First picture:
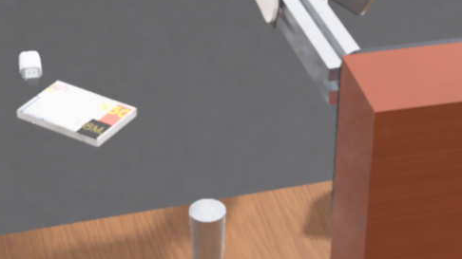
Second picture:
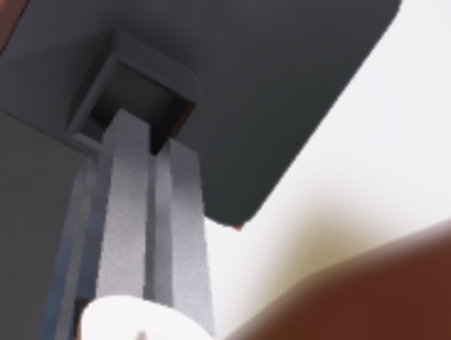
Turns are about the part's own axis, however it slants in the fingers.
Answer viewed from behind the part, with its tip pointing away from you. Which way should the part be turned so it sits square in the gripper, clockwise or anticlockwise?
Anticlockwise
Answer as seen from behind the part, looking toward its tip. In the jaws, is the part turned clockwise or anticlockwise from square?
Clockwise
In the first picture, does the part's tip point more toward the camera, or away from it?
Toward
